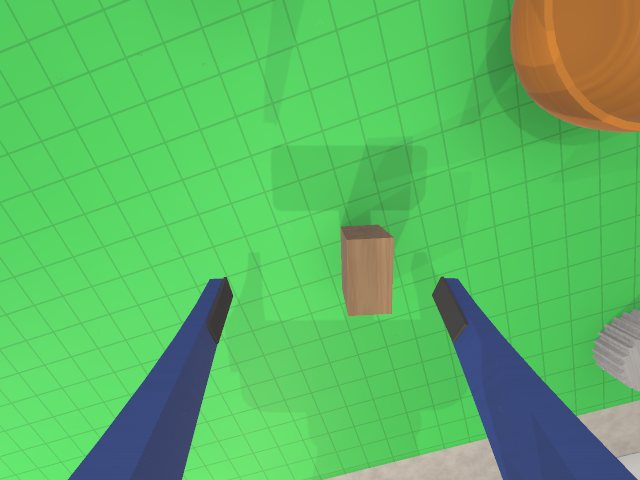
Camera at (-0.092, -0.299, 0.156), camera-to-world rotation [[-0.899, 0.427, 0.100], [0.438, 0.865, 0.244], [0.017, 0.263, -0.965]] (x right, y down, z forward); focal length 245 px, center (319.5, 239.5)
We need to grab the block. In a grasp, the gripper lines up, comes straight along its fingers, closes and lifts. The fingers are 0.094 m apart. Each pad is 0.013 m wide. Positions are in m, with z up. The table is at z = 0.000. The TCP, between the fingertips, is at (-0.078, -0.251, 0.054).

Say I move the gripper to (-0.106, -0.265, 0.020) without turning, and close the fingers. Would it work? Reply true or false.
true

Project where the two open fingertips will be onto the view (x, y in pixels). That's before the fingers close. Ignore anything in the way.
(280, 218) and (446, 218)

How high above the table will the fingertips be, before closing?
0.020 m

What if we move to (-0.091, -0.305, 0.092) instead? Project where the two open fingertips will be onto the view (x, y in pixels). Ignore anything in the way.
(107, 148) and (488, 151)

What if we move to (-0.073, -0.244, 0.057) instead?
(226, 306) and (434, 305)

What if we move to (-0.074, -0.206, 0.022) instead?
(280, 324) and (430, 323)

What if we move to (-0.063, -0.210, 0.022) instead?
(262, 326) and (411, 325)
